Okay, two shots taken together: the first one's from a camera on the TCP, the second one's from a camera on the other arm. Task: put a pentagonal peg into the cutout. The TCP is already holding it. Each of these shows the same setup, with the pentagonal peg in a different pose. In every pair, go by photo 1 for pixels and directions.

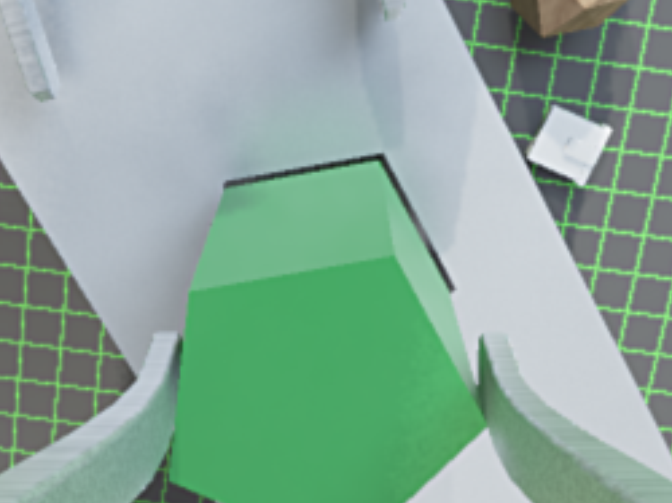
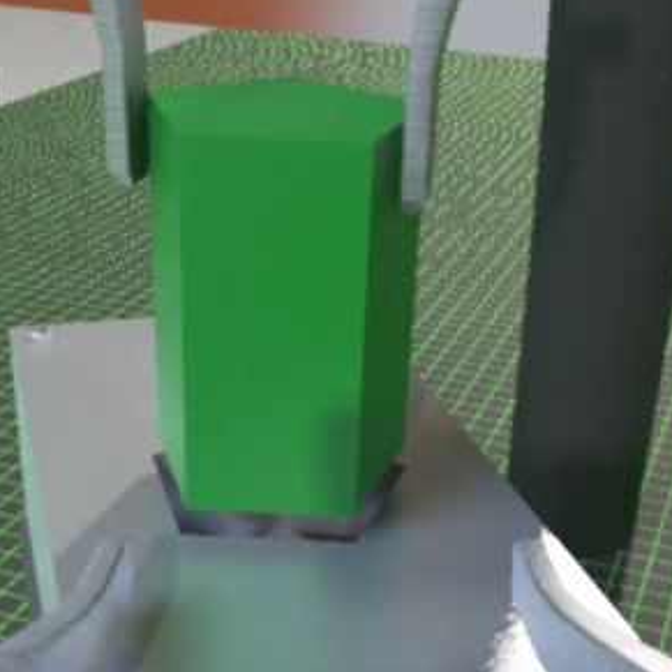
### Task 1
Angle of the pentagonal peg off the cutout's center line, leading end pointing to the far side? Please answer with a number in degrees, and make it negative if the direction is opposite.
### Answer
0
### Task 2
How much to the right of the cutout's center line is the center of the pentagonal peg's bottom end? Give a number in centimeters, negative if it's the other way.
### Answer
-0.04
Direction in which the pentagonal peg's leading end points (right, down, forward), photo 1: [0.00, -0.30, 0.95]
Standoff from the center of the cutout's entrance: 0.41 cm

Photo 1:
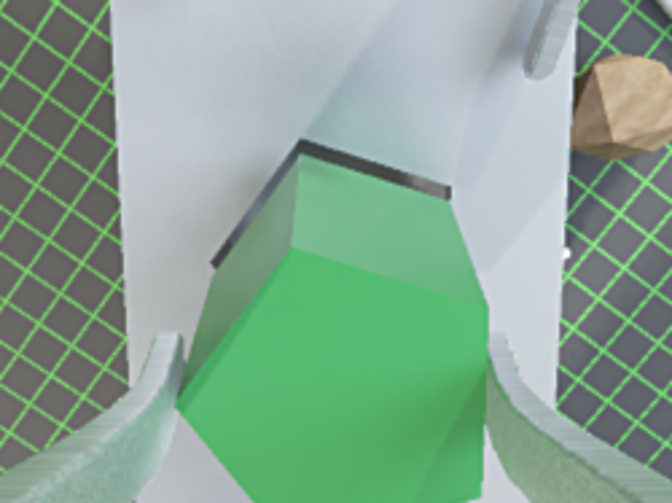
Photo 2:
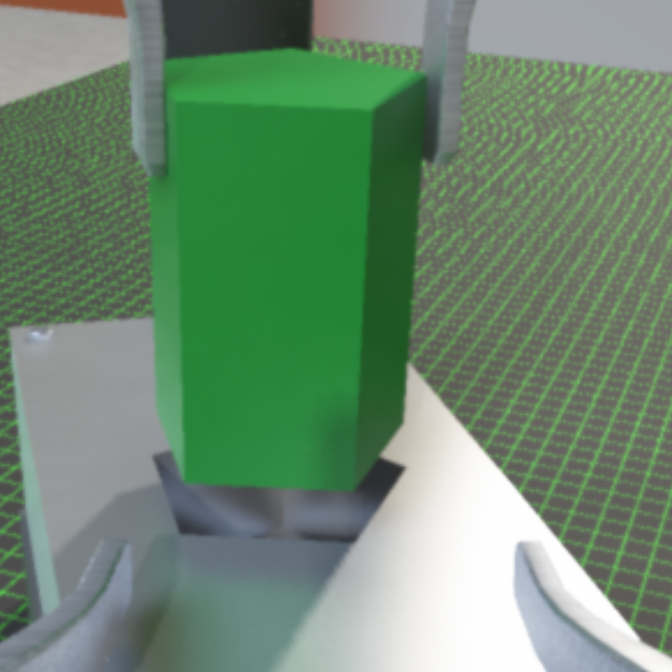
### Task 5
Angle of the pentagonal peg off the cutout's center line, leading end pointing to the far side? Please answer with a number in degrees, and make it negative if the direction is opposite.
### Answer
0
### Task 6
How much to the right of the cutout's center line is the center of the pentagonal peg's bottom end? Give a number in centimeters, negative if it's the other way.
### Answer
0.00
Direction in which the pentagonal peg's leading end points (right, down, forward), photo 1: [0.00, -0.30, 0.95]
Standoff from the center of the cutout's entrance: 0.79 cm

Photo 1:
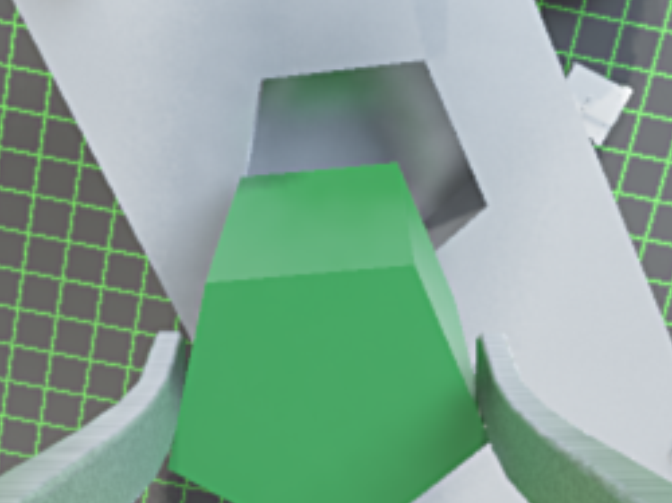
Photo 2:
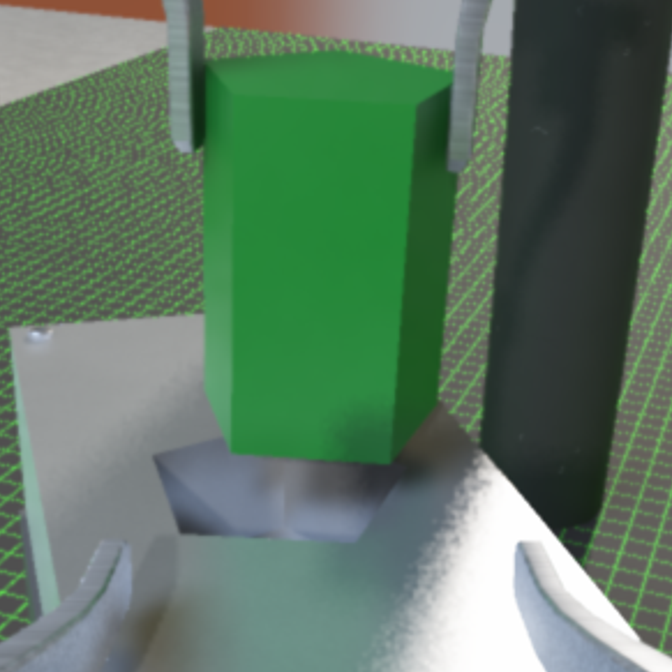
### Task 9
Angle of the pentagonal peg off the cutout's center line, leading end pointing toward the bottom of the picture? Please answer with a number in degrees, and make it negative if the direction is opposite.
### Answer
-1
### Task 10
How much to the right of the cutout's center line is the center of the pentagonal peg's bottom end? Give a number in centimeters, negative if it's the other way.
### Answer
-0.41
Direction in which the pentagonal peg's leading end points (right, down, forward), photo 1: [0.01, -0.32, 0.95]
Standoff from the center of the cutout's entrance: 0.57 cm

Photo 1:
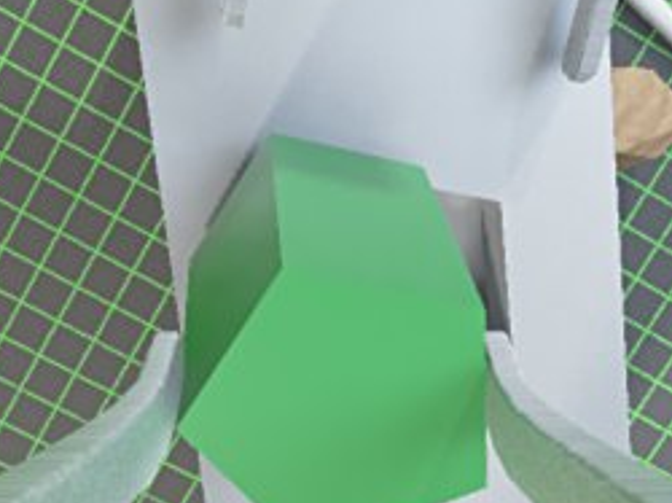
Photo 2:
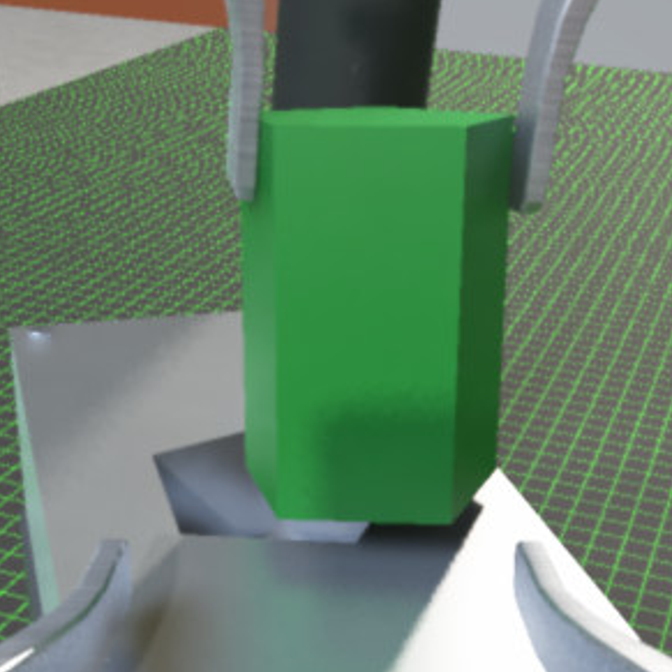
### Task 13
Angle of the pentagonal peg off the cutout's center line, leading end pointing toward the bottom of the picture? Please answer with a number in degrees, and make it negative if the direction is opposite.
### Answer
-9
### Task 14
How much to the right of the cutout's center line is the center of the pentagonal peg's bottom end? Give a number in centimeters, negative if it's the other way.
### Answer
-1.27
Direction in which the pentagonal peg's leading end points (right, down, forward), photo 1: [-0.07, -0.40, 0.91]
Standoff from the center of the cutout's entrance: 0.33 cm

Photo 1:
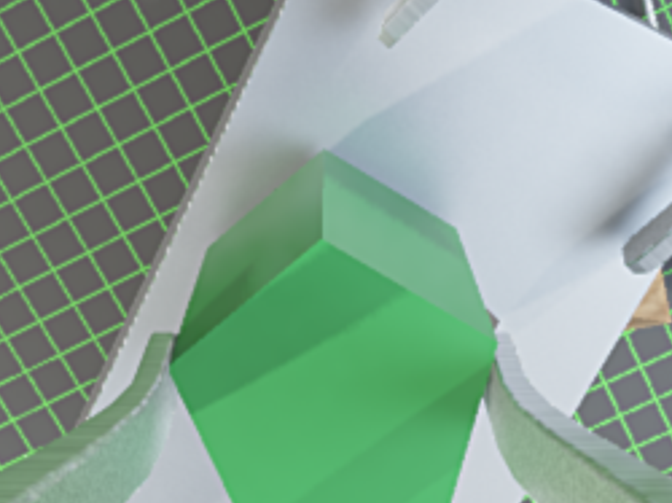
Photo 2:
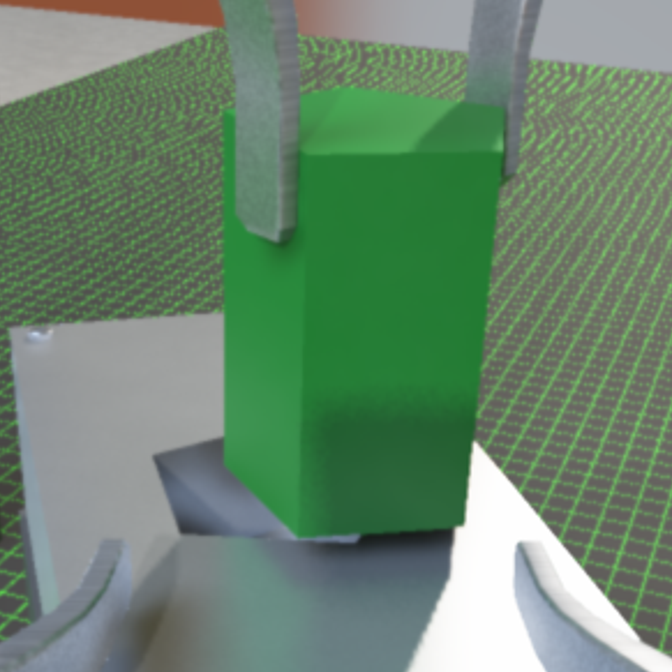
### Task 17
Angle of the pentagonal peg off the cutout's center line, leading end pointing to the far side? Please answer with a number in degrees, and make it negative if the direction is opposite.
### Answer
0
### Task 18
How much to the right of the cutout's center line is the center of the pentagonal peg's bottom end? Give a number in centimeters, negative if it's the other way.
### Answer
-0.48
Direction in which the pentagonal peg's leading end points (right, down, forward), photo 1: [0.00, -0.30, 0.95]
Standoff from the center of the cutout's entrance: 0.40 cm
